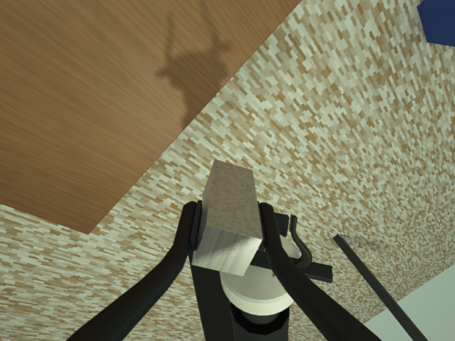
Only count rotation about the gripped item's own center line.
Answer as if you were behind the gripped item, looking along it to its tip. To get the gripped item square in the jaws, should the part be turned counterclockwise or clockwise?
counterclockwise
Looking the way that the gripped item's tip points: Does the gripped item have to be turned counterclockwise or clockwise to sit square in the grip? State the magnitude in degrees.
counterclockwise, 17 deg
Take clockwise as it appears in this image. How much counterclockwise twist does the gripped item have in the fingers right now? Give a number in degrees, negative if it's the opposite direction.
-17
